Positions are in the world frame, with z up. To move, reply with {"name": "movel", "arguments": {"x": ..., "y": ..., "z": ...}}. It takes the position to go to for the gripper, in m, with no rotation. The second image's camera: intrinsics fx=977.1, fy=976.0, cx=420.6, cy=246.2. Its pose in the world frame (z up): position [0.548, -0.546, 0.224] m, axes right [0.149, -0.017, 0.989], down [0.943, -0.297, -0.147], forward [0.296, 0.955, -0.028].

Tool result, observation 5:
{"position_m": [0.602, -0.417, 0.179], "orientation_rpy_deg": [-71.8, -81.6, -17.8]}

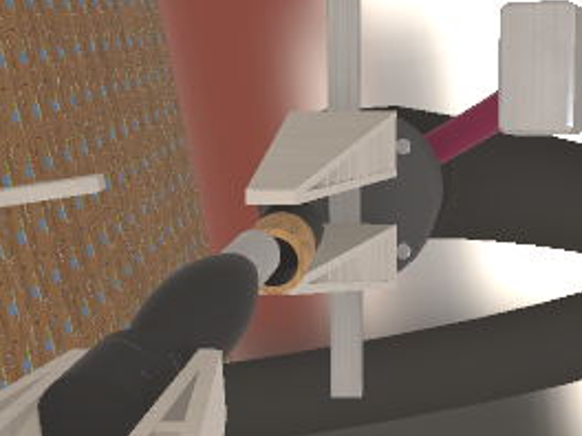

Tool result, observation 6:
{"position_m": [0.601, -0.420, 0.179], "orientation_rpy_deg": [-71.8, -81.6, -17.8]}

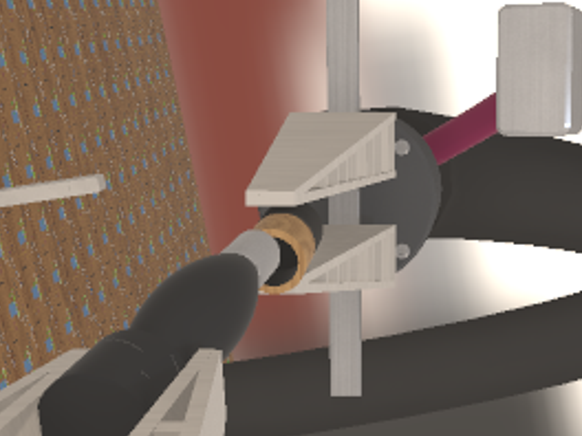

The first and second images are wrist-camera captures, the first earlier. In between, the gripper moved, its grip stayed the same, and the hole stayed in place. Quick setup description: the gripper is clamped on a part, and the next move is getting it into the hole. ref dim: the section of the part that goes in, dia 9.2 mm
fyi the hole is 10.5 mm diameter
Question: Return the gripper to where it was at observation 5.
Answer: {"name": "movel", "arguments": {"x": 0.602, "y": -0.417, "z": 0.179}}

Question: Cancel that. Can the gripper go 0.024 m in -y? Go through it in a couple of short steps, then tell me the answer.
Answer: Now at [0.601, -0.420, 0.179]
Move by [0.000, -0.024, 0.000]
x: 0.601 + 0.000 = 0.601
y: -0.420 - 0.024 = -0.444
z: 0.179 + 0.000 = 0.179
=> {"name": "movel", "arguments": {"x": 0.601, "y": -0.444, "z": 0.179}}

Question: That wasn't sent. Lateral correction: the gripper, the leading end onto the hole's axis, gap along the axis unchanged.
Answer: {"name": "movel", "arguments": {"x": 0.607, "y": -0.420, "z": 0.178}}
